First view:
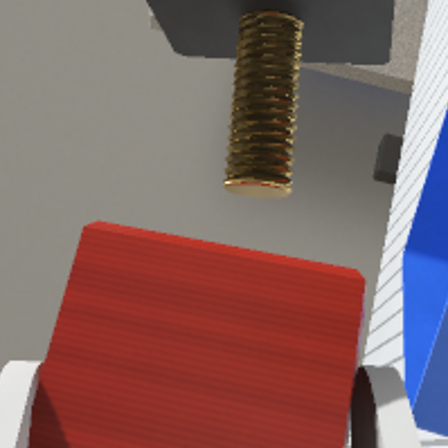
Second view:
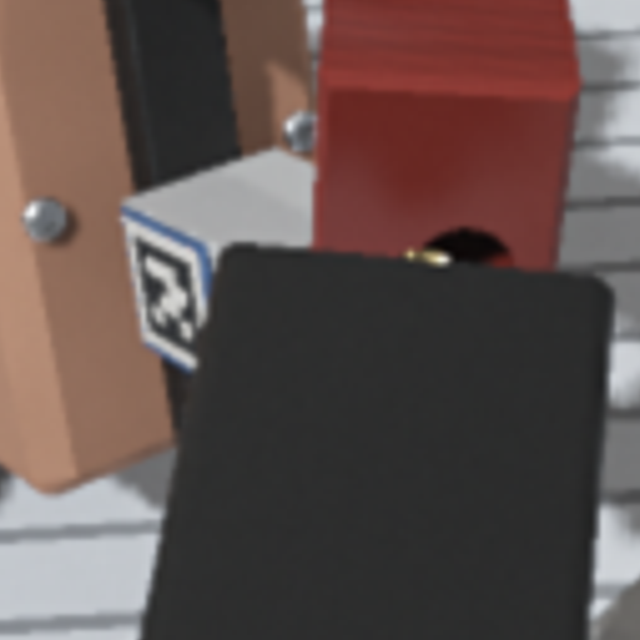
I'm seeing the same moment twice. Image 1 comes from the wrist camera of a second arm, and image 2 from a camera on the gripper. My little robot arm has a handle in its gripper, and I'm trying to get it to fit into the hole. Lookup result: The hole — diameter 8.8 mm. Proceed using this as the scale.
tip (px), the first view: (257, 191)
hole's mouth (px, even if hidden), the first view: (276, 278)
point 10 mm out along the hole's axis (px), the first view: (292, 191)
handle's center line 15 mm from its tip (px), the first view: (267, 65)
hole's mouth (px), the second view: (465, 268)
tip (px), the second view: (422, 289)
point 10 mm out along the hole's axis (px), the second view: (467, 337)
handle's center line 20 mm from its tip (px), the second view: (404, 420)
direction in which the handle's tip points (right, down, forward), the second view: [0.07, -0.52, 0.85]
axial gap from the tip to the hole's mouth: 8.1 mm
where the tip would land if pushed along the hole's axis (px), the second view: (421, 234)
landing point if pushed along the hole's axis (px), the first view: (242, 264)
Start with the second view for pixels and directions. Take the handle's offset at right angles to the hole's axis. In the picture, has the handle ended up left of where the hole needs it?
Yes
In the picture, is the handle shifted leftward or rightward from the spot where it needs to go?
It's shifted leftward.
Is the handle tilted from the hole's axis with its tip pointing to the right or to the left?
right
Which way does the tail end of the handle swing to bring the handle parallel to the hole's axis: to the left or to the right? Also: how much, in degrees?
right, 4°
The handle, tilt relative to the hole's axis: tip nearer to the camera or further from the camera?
further
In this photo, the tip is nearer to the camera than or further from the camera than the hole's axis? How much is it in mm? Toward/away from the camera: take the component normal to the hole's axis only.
nearer, 3.8 mm
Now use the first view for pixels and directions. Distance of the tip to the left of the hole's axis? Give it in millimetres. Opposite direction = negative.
4.0
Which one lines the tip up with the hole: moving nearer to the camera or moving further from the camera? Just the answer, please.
further
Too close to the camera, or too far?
Too close.
